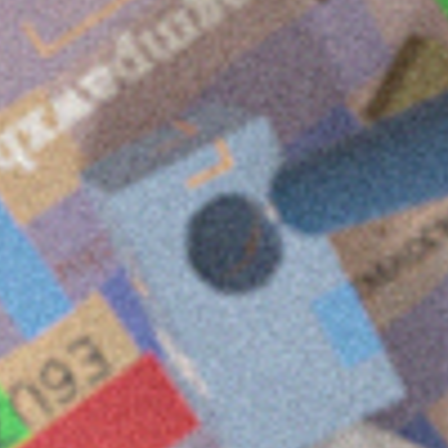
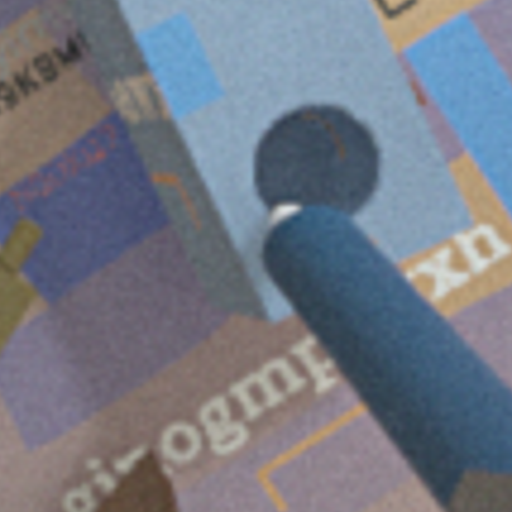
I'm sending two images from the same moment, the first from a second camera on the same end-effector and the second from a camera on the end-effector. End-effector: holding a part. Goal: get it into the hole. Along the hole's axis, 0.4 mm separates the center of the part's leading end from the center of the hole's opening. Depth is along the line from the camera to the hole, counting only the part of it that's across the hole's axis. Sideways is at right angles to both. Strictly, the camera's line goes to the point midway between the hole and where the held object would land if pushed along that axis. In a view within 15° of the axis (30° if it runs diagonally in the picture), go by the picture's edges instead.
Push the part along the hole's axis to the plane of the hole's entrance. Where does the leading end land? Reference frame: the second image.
(274, 207)

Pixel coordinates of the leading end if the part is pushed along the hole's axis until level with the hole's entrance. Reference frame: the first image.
(267, 211)

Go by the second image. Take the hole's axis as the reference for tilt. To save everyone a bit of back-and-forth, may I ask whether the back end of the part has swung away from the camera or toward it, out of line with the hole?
Toward

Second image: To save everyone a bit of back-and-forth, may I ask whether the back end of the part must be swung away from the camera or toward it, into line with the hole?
Away

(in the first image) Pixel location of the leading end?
(268, 211)

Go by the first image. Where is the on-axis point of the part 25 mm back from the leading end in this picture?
(315, 193)

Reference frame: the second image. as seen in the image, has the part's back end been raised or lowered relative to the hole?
it's been lowered.

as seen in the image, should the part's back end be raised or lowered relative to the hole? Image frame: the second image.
it should be raised.

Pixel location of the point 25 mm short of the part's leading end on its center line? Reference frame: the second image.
(320, 261)

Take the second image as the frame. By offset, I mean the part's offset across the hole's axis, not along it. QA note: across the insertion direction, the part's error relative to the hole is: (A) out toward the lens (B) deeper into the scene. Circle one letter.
A

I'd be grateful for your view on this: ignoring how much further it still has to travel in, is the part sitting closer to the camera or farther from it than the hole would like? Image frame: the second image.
closer

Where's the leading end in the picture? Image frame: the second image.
(275, 207)

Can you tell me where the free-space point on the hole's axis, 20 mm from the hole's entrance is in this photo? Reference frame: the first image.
(269, 265)

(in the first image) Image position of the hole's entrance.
(235, 243)

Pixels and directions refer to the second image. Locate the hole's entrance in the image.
(317, 168)
